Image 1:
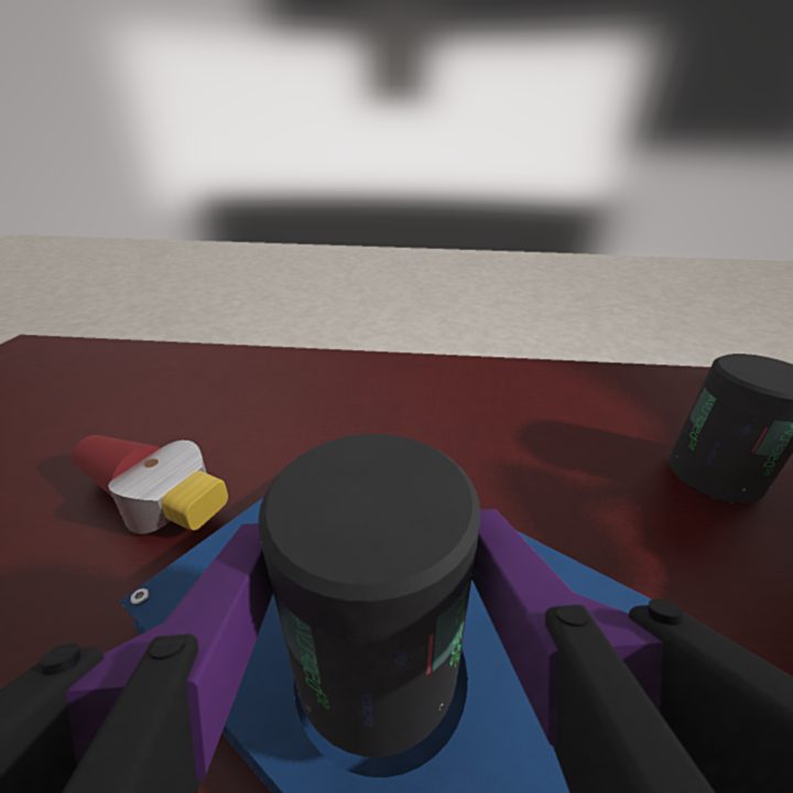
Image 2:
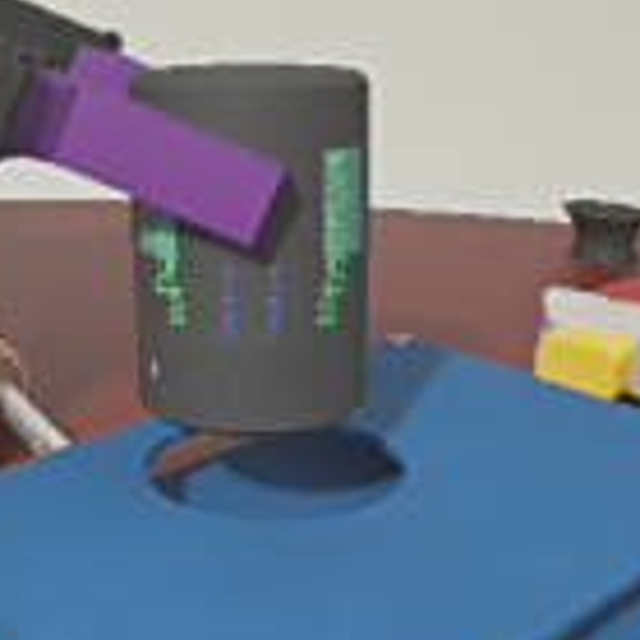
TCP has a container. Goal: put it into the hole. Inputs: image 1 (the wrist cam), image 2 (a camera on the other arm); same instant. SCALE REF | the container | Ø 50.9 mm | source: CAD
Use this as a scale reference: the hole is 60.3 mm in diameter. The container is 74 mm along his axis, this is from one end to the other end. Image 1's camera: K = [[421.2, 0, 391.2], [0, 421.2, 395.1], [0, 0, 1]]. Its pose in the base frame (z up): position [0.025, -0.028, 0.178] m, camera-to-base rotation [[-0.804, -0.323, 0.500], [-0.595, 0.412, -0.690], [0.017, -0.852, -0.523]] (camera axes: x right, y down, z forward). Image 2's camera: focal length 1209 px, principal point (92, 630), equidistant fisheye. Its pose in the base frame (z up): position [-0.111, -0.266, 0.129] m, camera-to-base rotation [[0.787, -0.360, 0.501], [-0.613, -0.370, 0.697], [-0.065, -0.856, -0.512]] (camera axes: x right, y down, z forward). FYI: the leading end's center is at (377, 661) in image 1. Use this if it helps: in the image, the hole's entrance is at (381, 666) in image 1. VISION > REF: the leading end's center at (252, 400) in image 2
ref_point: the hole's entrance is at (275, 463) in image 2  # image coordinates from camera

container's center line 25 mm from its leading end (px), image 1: (375, 615)
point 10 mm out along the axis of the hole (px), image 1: (381, 651)
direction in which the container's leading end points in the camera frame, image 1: [0.00, 0.86, 0.52]
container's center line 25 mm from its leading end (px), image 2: (251, 292)
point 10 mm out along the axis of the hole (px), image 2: (275, 422)
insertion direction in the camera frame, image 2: [0.07, 0.86, 0.51]
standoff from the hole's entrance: 14.4 mm
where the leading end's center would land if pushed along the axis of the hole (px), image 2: (253, 459)
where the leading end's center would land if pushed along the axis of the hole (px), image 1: (377, 683)
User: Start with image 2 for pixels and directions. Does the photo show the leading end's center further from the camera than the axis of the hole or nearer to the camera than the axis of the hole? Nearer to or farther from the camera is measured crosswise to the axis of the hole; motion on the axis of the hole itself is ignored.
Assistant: further
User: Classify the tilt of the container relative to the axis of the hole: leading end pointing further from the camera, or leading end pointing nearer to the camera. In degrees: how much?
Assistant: 1.2° nearer
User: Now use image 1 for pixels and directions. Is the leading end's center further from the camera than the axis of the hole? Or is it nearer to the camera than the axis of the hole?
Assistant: nearer
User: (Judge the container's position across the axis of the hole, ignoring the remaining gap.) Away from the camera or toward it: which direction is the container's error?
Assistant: Toward the camera.
